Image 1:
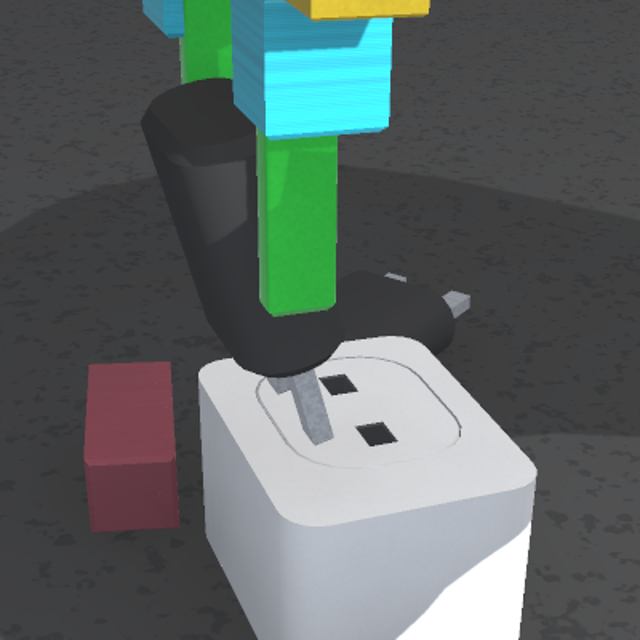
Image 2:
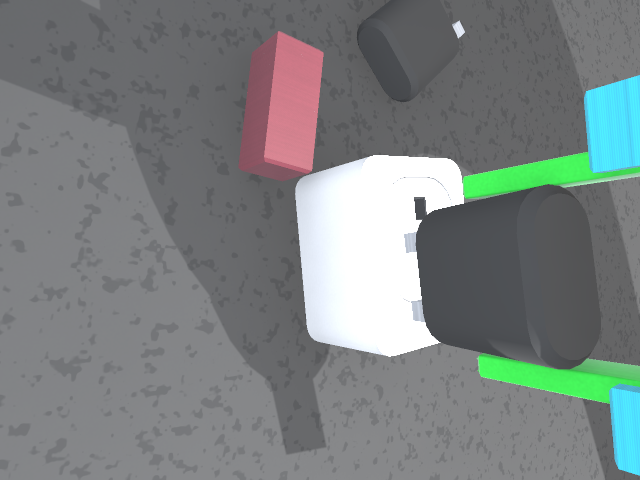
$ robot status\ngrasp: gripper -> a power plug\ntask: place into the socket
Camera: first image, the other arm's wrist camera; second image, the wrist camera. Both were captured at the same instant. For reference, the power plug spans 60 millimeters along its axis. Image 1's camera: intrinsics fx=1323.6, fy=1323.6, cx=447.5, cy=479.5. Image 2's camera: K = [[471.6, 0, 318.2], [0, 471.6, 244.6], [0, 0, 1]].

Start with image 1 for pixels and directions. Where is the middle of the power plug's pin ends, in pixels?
[300, 409]
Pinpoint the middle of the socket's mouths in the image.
[356, 408]
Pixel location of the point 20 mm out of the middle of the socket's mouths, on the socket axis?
[358, 320]
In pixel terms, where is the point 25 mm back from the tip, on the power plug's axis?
[265, 295]
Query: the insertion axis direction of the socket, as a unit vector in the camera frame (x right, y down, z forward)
[-0.06, 0.85, 0.53]
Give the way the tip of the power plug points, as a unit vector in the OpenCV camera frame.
[0.19, 0.79, 0.58]
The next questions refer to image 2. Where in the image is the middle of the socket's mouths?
[423, 238]
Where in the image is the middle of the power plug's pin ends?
[412, 276]
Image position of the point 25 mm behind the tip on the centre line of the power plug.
[461, 276]
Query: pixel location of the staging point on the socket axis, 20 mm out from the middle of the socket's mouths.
[469, 235]
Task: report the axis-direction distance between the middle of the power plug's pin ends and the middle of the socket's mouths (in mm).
9
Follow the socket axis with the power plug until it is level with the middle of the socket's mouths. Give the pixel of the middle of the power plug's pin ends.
[393, 276]
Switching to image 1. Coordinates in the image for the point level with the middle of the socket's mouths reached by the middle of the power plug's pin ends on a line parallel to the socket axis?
[300, 449]
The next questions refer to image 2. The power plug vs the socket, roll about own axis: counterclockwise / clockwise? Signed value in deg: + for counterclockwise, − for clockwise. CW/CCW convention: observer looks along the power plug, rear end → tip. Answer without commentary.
0
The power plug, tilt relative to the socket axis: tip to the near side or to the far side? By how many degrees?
15° to the far side
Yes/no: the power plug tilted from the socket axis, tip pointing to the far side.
Yes
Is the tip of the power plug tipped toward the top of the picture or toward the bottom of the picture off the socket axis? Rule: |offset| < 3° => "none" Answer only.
none
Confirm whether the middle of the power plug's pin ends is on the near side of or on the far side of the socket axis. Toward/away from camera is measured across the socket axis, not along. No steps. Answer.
Near side
